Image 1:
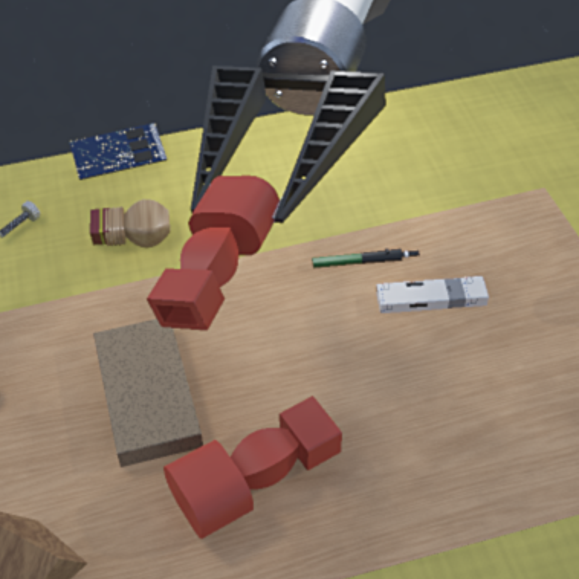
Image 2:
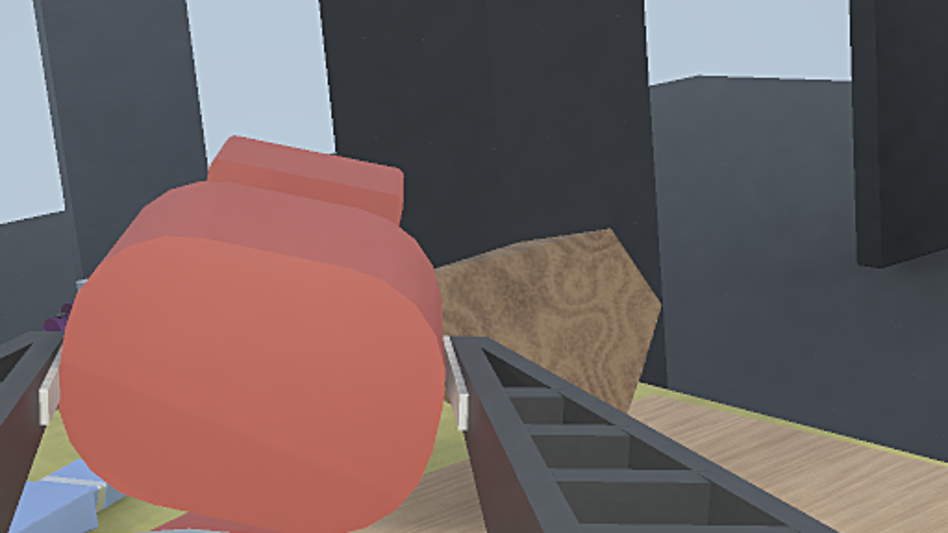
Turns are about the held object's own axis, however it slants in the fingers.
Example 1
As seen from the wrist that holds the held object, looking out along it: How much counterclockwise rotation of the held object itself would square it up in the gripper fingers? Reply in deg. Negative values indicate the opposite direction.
+10
